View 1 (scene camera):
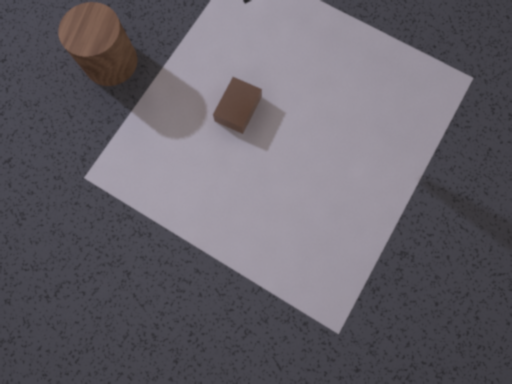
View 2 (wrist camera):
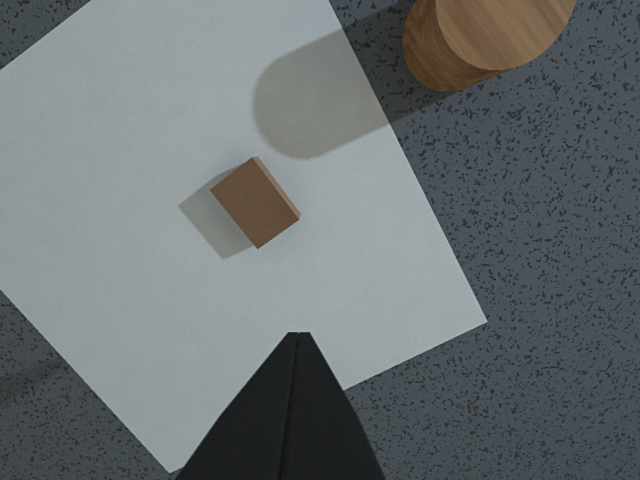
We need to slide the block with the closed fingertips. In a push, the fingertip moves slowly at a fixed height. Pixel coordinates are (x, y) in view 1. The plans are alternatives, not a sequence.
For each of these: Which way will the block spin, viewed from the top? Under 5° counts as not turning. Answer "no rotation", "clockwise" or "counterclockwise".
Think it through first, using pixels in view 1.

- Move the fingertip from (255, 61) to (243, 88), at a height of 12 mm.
Center of mass: (237, 105)
Looking along the push, its line passes 1 mm right of the center of mass.
That leaves almost no lever to turn it.
Answer: no rotation

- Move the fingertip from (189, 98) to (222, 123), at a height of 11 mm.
Center of mass: (237, 105)
Looking along the push, its line passes 25 mm right of the center of mass.
Pushing on the right turns it counterclockwise.
Answer: counterclockwise

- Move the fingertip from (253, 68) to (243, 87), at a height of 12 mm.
Center of mass: (237, 105)
Looking along the push, its line passes 3 mm right of the center of mass.
That leaves almost no lever to turn it.
Answer: no rotation
